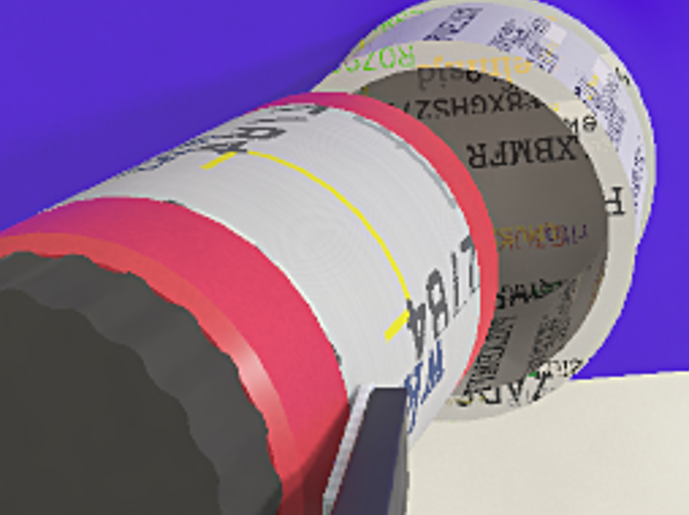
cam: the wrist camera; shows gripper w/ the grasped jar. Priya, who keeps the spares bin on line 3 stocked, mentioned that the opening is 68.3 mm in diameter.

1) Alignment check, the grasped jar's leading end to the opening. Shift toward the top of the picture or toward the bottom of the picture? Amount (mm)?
Up, 0.4 mm
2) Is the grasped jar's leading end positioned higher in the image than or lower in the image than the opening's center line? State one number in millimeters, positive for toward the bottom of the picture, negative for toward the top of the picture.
0.4
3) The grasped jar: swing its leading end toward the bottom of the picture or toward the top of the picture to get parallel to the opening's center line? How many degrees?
Up, 1°
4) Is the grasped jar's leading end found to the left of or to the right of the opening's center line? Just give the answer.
Left
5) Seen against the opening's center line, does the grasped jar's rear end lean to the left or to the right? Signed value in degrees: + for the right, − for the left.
-7
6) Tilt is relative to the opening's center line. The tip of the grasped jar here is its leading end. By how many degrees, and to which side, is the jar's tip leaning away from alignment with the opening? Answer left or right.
7 degrees, right
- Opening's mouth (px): [443, 231]
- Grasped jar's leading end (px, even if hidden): [337, 258]
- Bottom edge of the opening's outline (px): [444, 395]
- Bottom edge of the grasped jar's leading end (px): [337, 415]
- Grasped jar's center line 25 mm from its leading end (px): [279, 307]
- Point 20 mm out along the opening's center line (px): [421, 268]
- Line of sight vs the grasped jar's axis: 30°
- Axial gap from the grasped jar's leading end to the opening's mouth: 14.6 mm
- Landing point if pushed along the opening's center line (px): [358, 231]
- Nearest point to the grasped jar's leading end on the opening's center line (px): [427, 258]
